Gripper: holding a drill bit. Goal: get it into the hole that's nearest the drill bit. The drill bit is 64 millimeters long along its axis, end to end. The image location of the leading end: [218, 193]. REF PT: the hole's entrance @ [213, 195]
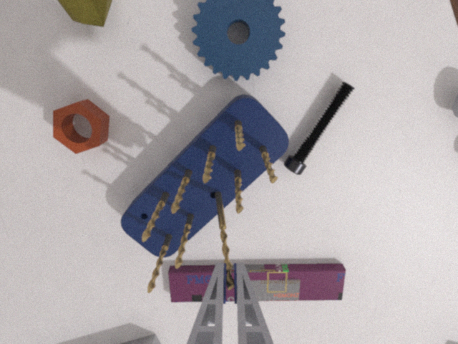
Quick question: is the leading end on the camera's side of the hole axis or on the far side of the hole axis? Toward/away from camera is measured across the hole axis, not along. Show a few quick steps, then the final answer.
Leading end at [218, 193], hole at [213, 195]
Gap along the axis ≈ 0.5 mm
Pushed straight in, it lands at [218, 193]
Its miss has a component of 2.4 px towards the camera
Scale that way ≈ 1.61 px/mm
Offset = 2.4 / 1.61 = 1.5 mm
Final answer: Camera's side

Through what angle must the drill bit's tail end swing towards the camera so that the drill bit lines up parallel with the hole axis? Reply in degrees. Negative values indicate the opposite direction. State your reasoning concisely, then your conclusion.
If it were straight, the drill bit would be seen about 23° from end-on
It's seen about 37° from end-on
Its tail end leans 37 - 23 = 14° away from the camera, so its leading end points towards the camera
Final answer: 14

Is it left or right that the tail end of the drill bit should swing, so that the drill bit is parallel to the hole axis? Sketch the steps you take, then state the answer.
Leading end at [218, 193]
50 mm back along its center line: [227, 260]
If it were straight, that would be at [214, 239]
The difference has a component of 16.0 px right
At about 2.3 px/mm, that's 16.0 / 2.3 = 7.0 mm
Its tail end leans asin(7.0 / 50) = 8° that way, so its leading end points left
Final answer: Left
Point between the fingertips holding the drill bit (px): [230, 270]
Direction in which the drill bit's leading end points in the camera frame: [-0.11, -0.55, 0.82]
